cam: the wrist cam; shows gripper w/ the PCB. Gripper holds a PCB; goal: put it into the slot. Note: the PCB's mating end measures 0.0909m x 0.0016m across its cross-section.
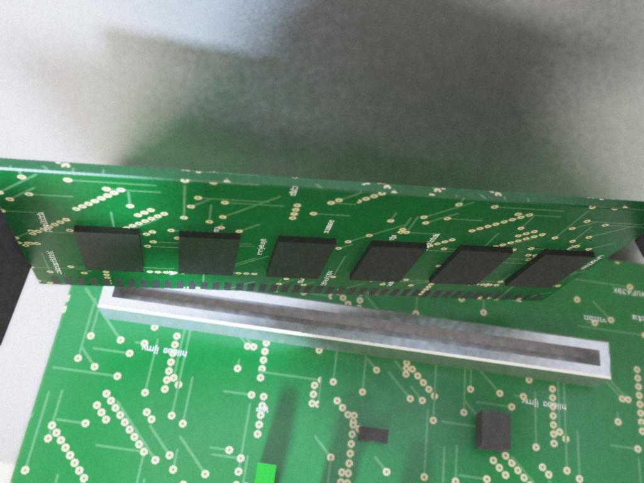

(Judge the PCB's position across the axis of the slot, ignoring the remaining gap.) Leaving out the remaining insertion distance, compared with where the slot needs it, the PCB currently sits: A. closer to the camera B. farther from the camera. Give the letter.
B
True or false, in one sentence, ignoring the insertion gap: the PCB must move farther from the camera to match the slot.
False, it must not move farther from the camera.
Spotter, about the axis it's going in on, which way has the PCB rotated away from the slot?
Counterclockwise
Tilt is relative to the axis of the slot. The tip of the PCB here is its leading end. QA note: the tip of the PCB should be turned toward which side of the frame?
Right
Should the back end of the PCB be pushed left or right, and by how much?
Left, 7°
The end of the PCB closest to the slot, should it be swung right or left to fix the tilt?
It should be swung right.
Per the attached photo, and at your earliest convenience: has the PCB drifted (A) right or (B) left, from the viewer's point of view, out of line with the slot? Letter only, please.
B
